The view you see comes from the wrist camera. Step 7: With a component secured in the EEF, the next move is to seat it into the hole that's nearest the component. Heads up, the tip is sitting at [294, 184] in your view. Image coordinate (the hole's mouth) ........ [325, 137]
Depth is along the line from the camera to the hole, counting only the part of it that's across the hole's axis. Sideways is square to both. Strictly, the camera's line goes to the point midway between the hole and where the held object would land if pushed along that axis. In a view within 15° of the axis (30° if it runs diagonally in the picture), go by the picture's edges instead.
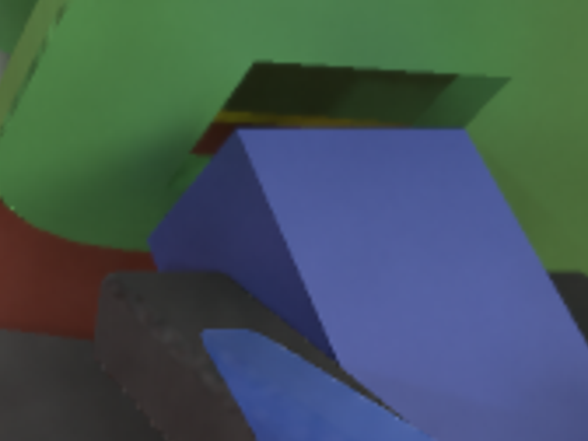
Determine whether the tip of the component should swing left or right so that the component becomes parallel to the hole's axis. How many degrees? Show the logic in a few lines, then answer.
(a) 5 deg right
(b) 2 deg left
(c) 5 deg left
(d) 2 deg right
Tip at [294, 184]
10 mm back along its center line: [340, 286]
If it were straight, that would be at [329, 284]
The difference has a component of 10.7 px right
At about 13.44 px/mm, that's 10.7 / 13.44 = 0.8 mm
Its tail end leans asin(0.8 / 10) = 5° that way, so its tip points left
Answer: a
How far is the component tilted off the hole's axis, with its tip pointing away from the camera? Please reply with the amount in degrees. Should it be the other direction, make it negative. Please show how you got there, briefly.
If it were straight, the component would be seen about 60° from end-on
It's seen about 64° from end-on
Its tail end leans 64 - 60 = 4° away from the camera, so its tip points toward the camera
Answer: -4
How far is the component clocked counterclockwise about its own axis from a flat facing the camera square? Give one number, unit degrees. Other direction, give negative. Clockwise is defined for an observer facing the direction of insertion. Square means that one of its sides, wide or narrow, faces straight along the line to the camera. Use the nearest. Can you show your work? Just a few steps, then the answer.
Across its tip, its midline runs from [187, 184] to [401, 184]
Square to the camera, that would run from [181, 215] to [415, 151]
So it's rolled about 36° clockwise
Answer: -36
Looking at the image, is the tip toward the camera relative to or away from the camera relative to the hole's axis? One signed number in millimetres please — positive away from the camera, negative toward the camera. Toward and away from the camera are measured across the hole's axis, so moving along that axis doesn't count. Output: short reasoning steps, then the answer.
Tip at [294, 184], hole at [325, 137]
Gap along the axis ≈ 1.2 mm
Pushed straight in, it lands at [290, 173]
Its miss has a component of 28.2 px away from the camera
Scale that way ≈ 5.93 px/mm
Offset = 28.2 / 5.93 = 4.8 mm
Answer: 4.8
